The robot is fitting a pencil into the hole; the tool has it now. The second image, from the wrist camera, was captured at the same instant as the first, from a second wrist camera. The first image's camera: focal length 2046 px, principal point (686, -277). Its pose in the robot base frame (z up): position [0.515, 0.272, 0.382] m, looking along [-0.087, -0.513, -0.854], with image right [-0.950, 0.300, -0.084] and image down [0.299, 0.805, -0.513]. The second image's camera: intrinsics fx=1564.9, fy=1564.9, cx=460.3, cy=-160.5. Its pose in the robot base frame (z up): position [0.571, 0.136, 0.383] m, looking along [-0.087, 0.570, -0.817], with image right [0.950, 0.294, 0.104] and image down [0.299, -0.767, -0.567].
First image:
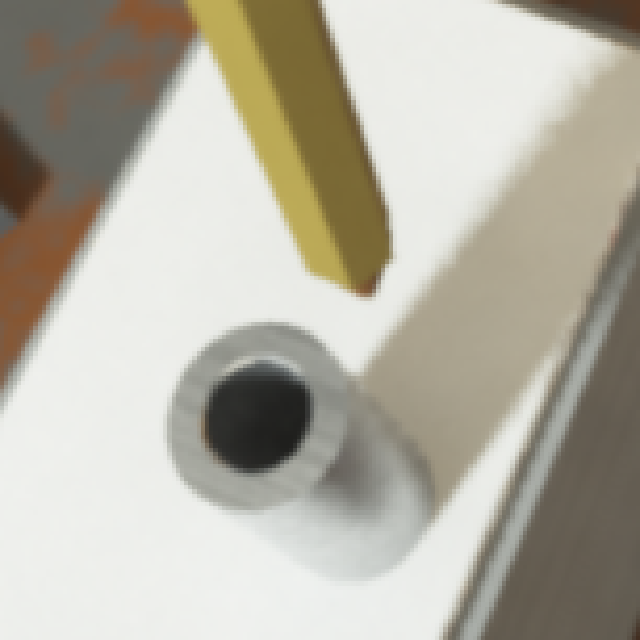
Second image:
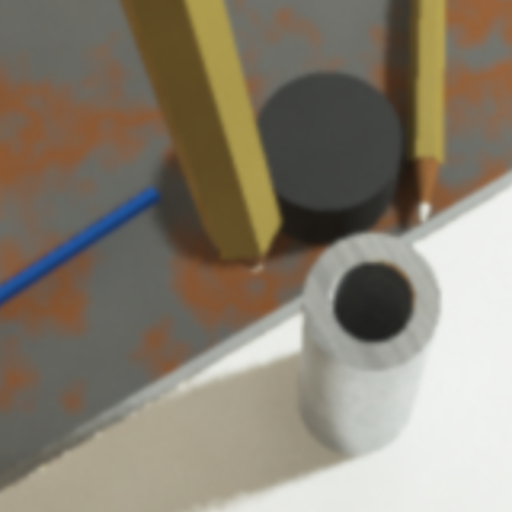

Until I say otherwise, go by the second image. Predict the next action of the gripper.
Swing the pencil's tail end 5.9° to the right, pivoting on its leading end. Move the pencil 16.1 mm to the right. Then slide it straight in.

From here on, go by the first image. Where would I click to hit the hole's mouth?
(257, 414)

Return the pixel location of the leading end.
(370, 298)

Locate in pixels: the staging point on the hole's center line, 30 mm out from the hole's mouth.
(170, 340)

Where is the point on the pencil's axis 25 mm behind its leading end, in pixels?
(335, 205)

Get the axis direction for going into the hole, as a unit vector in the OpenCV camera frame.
[0.08, 0.51, 0.85]

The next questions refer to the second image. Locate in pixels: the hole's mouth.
(373, 300)

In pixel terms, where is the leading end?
(256, 268)

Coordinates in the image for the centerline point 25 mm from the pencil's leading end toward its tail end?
(233, 196)

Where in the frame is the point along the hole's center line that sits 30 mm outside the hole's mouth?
(387, 220)

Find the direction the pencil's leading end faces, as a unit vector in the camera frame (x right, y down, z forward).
[0.00, 0.57, 0.82]

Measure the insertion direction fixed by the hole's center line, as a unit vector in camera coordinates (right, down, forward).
[-0.10, 0.57, 0.82]

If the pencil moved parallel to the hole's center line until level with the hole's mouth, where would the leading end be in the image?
(256, 294)

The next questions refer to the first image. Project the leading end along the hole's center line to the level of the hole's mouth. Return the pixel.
(391, 325)
